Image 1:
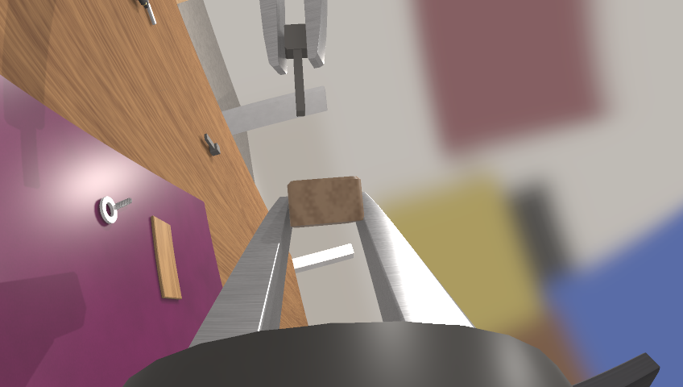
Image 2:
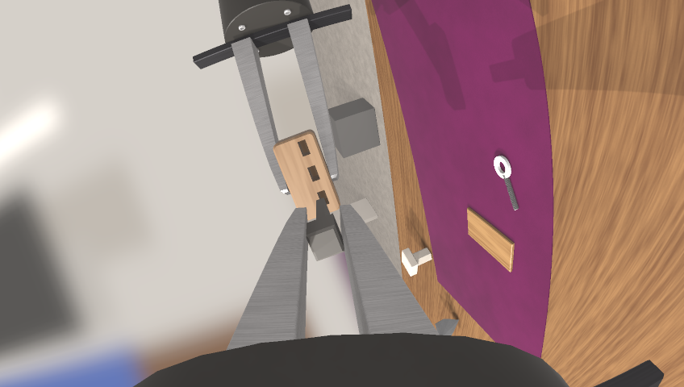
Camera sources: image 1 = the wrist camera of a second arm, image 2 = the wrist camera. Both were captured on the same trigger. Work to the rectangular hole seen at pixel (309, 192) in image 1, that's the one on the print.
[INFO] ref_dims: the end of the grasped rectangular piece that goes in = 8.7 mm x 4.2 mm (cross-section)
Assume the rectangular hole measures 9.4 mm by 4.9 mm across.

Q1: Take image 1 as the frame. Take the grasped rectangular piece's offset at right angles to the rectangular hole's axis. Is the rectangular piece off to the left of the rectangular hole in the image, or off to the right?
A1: It's off to the left.
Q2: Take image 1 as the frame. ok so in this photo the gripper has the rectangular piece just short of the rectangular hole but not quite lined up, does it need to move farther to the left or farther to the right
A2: farther to the right
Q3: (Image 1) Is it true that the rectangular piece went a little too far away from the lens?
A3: No
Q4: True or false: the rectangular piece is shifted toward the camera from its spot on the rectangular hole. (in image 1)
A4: True
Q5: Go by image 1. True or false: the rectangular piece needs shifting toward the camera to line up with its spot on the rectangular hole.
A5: False
